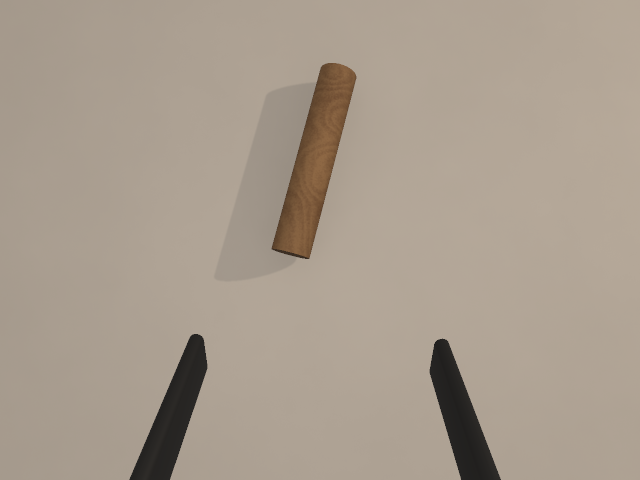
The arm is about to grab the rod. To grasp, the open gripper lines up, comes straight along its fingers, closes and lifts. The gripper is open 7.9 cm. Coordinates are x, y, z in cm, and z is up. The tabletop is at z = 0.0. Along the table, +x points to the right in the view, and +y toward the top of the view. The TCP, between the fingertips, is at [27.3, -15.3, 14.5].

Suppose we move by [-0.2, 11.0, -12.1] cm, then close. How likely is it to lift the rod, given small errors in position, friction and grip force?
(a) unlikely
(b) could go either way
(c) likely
b

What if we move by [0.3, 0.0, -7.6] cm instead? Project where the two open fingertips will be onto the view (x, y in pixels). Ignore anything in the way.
[249, 333] and [399, 336]

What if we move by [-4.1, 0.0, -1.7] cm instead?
[113, 346] and [315, 350]

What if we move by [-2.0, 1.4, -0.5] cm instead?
[157, 310] and [372, 314]

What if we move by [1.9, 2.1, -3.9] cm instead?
[273, 291] and [449, 295]

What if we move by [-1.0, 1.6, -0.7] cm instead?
[186, 304] and [398, 308]

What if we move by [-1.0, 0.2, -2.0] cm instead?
[194, 338] and [392, 342]

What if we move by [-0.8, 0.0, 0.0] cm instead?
[182, 351] and [407, 355]
